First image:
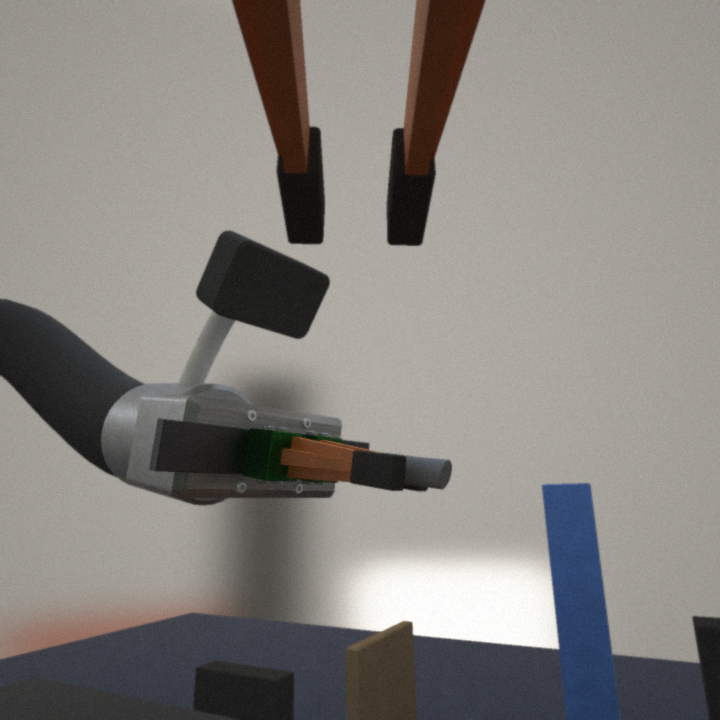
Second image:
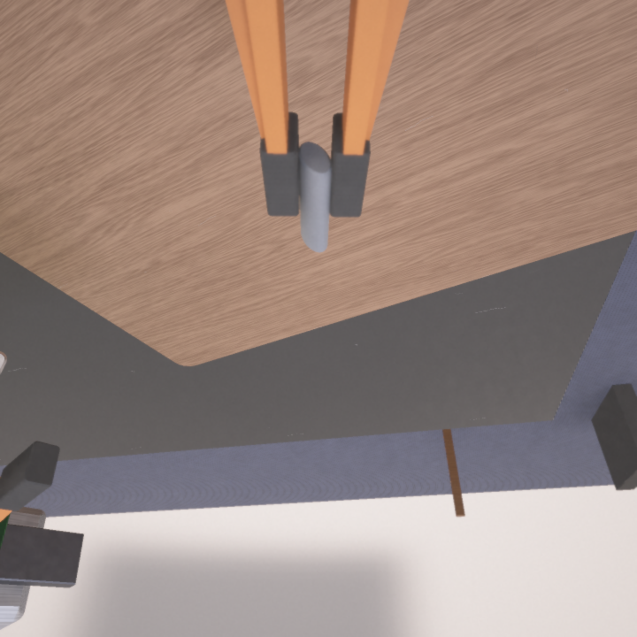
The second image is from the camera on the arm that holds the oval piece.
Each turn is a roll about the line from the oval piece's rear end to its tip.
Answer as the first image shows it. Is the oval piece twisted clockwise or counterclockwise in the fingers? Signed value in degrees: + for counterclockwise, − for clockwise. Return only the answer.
-25
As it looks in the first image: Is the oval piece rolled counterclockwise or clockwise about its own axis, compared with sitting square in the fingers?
clockwise
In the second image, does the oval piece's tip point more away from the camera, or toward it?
away
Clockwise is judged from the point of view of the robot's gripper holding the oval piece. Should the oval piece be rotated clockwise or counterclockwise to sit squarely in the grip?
clockwise
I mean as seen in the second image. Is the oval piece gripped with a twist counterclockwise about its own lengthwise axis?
yes
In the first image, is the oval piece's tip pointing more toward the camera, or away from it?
toward
